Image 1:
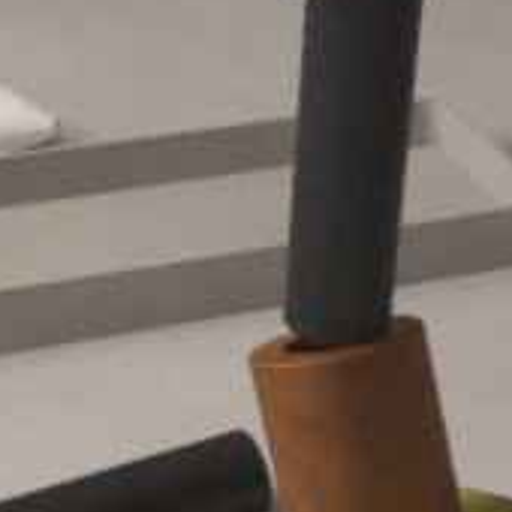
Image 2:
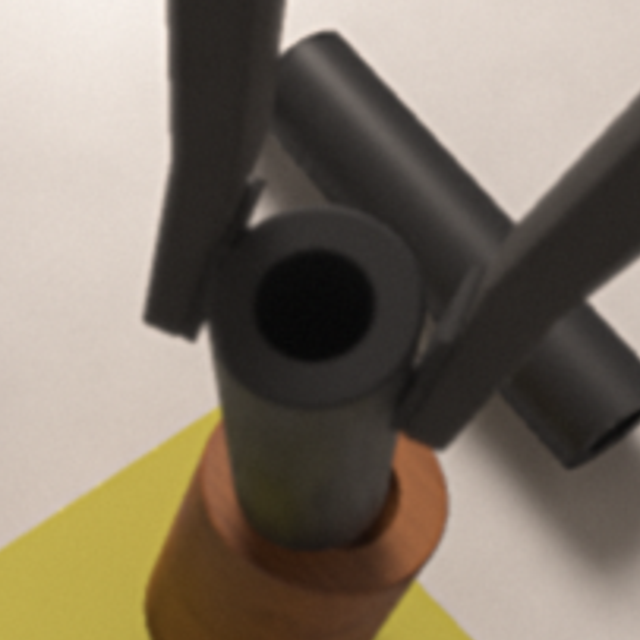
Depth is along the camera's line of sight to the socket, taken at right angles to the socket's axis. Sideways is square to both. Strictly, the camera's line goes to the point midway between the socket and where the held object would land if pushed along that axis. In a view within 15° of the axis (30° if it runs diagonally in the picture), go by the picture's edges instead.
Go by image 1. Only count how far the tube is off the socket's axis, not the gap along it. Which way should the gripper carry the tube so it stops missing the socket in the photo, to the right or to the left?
It should carry it to the left.
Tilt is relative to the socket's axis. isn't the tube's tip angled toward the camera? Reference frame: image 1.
no
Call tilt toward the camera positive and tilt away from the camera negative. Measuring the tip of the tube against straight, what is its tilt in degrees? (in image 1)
-18°
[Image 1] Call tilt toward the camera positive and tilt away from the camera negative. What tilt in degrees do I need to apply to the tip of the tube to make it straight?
+18°
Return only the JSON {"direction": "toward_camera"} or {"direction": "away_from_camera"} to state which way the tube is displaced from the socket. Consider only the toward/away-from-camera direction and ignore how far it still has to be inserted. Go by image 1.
{"direction": "toward_camera"}
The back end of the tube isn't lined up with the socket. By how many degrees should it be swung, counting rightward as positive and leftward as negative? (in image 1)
-15°
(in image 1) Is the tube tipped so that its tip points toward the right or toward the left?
Its tip points toward the left.
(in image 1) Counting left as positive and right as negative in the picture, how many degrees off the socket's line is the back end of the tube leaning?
-15°
